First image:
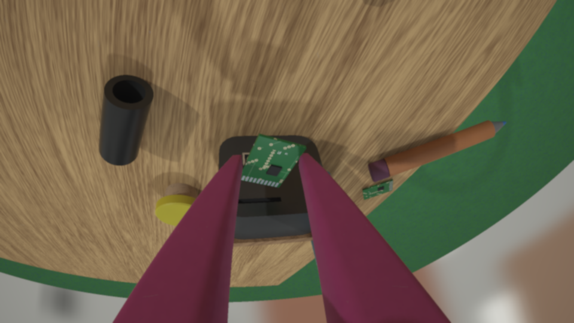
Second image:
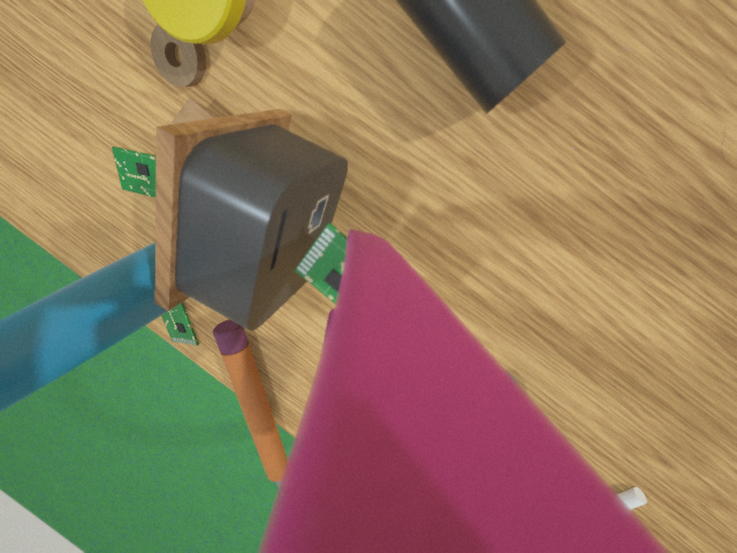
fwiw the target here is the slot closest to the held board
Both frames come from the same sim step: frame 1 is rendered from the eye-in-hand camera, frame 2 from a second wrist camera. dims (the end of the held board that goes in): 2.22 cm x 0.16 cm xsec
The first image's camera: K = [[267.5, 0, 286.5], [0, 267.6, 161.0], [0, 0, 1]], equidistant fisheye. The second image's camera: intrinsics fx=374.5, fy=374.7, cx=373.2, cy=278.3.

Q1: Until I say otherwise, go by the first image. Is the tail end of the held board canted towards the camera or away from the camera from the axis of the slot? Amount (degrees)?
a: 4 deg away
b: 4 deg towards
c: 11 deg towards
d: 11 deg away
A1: a

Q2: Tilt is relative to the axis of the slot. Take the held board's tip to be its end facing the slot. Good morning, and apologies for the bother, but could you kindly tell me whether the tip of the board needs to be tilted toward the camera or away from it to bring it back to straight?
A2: Away

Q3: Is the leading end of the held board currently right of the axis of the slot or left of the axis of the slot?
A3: Left

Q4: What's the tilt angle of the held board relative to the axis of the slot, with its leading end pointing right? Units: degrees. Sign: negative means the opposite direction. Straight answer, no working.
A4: -15

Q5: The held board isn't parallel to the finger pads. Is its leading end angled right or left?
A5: Left

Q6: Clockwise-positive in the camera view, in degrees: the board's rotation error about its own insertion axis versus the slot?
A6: 5°

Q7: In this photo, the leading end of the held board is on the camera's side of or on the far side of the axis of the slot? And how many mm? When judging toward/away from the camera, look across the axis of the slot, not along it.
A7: Far side, 4.9 mm

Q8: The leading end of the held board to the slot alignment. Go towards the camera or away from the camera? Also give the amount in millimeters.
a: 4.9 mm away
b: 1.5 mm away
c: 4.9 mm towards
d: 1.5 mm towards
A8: c
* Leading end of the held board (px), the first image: (258, 182)
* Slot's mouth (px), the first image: (259, 200)
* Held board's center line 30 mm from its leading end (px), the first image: (281, 144)
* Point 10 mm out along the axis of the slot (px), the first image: (260, 190)
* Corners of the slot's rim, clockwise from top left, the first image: (237, 199), (280, 197), (281, 201), (237, 203)
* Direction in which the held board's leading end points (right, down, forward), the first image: [-0.41, 0.61, 0.68]
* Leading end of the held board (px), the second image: (311, 247)
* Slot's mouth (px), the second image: (278, 241)
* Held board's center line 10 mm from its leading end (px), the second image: (334, 266)
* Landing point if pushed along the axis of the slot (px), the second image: (287, 234)
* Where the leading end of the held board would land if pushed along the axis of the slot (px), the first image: (257, 192)
